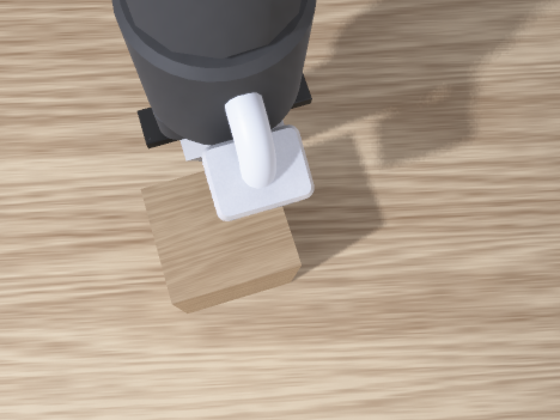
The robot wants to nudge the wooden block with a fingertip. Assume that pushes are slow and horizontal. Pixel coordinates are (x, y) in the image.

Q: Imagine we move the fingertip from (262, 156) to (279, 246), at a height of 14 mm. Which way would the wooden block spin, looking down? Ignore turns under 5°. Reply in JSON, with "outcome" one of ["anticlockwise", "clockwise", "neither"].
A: {"outcome": "clockwise"}

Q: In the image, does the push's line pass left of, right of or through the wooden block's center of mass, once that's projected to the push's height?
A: Right of it

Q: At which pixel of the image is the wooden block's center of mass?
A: (222, 240)

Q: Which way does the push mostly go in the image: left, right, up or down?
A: down
